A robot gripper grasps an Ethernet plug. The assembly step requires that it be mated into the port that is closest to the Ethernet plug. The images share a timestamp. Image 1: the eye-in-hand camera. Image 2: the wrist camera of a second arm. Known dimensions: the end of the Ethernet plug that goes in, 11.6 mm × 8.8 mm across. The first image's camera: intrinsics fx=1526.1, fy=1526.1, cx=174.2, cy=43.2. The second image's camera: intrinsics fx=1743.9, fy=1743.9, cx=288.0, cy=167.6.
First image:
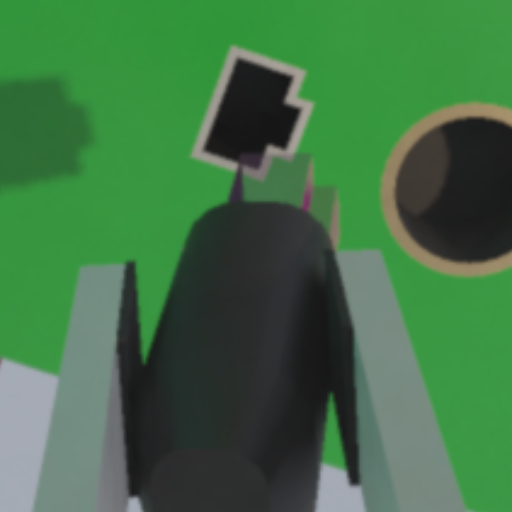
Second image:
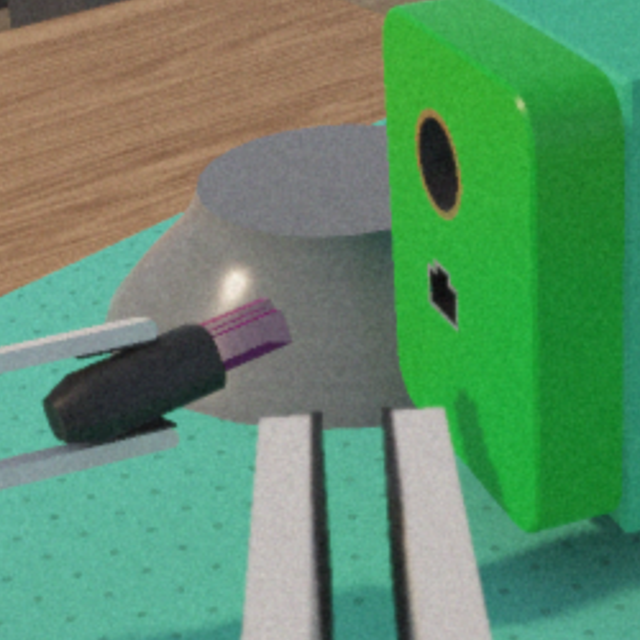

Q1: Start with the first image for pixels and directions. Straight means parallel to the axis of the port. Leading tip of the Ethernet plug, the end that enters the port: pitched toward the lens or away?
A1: Toward the lens
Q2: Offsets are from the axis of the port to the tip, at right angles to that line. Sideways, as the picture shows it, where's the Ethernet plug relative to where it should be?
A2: Too far right
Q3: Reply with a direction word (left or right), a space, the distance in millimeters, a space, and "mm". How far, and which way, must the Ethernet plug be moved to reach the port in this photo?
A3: left 1.9 mm
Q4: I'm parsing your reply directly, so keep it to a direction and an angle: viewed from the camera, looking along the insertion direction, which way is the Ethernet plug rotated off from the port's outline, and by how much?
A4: counterclockwise 23°
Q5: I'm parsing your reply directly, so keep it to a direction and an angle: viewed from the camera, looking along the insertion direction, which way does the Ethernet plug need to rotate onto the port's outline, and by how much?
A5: clockwise 23°
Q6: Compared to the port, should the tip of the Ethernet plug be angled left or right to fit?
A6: Left.
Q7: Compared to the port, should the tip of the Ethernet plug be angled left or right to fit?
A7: Left.
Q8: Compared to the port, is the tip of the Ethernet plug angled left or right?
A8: Right.
